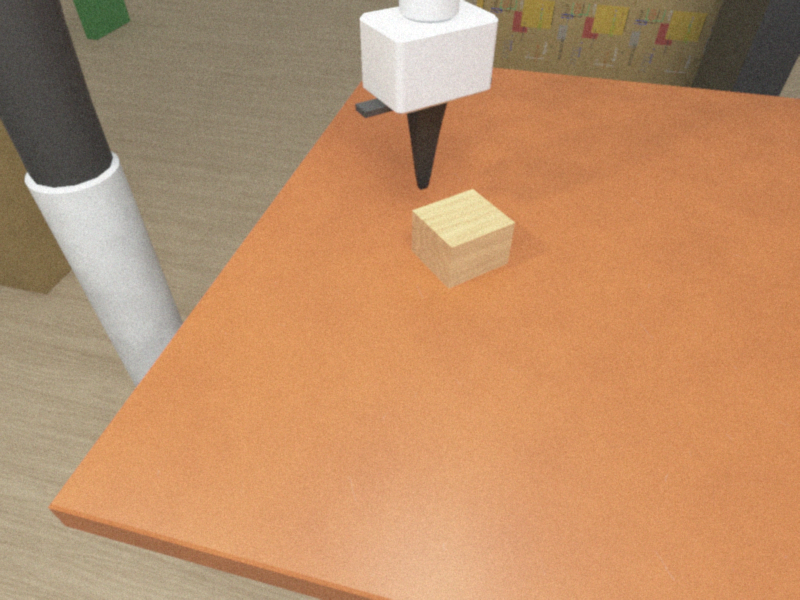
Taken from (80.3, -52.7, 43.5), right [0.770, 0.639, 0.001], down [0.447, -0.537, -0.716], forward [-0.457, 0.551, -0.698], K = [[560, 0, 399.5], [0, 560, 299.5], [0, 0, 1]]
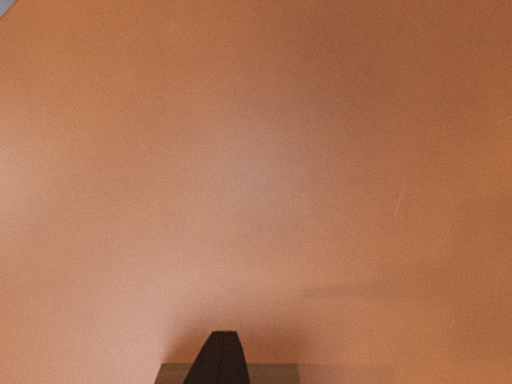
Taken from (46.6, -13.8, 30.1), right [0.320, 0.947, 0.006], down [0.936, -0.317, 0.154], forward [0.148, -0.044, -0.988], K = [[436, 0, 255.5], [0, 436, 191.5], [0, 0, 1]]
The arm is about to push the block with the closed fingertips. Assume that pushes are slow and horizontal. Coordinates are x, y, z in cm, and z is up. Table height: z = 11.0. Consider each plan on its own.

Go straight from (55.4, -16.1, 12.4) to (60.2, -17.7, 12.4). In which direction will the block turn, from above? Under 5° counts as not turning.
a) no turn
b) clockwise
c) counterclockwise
b

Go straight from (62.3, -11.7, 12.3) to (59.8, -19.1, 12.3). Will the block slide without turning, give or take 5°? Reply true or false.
true

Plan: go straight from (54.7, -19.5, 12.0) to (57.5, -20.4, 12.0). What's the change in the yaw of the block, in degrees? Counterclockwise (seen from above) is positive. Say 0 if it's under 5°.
7

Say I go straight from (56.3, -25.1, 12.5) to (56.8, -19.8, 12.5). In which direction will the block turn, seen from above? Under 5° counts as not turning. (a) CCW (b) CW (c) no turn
b

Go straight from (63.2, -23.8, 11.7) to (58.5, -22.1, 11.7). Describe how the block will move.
It slides, and turns clockwise by about 35° (seen from above).

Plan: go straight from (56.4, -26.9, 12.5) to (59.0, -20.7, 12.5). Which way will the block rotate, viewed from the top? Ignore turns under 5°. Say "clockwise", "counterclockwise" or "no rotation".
no rotation

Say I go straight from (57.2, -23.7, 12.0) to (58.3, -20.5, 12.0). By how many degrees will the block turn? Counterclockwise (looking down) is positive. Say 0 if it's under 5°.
-9

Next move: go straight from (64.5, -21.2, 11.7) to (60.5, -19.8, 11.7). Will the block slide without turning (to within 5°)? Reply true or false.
true

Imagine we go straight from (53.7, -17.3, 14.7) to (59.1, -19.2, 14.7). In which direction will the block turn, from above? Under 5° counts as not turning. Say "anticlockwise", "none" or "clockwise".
none

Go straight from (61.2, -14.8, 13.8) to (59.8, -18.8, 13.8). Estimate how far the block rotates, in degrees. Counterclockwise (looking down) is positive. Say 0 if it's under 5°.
0

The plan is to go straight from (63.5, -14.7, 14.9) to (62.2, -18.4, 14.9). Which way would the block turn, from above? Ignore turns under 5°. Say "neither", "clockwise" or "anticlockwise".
clockwise

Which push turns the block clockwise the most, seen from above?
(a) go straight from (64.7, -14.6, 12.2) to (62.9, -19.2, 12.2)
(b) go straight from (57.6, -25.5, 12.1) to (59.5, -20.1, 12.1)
(a)
